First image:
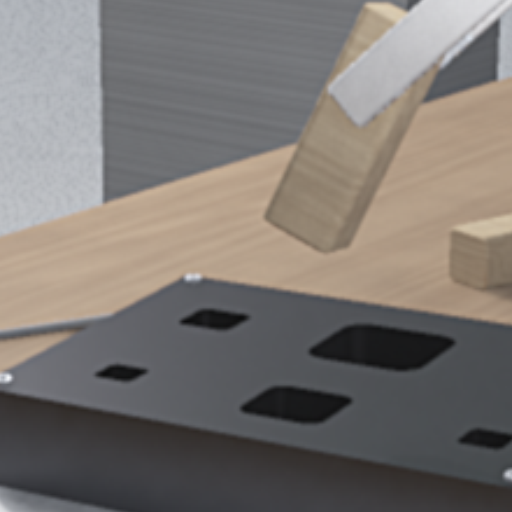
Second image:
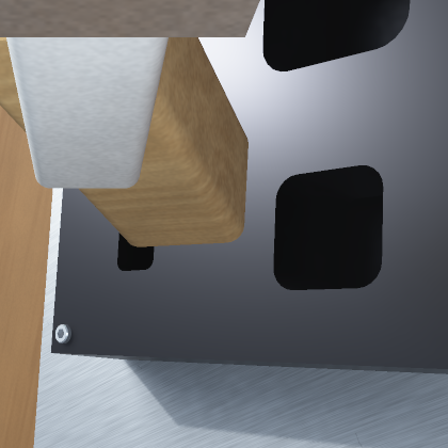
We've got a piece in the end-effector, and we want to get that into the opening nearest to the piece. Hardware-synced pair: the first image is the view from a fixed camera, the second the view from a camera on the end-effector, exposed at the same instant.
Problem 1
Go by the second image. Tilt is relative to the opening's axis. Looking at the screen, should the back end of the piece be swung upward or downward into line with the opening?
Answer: downward
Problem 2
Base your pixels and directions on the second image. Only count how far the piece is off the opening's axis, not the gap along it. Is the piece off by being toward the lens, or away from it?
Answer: Toward the lens, 3 mm.
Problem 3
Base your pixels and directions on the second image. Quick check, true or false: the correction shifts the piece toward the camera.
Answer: False
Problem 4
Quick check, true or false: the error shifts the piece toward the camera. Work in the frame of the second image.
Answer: True
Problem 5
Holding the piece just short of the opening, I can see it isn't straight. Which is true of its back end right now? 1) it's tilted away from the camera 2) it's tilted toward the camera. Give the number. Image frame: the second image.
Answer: 2
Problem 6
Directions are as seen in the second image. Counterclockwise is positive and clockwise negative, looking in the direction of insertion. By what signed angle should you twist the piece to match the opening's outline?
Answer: -5°
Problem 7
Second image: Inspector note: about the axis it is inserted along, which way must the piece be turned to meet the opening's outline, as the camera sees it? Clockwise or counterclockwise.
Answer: clockwise
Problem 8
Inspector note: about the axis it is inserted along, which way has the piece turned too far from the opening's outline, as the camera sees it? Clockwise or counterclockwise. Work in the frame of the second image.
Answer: counterclockwise
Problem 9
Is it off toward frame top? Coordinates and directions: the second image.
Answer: No
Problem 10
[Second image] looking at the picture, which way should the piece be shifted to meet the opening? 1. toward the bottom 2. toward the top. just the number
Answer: 2
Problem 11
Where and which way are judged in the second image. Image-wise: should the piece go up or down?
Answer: Up
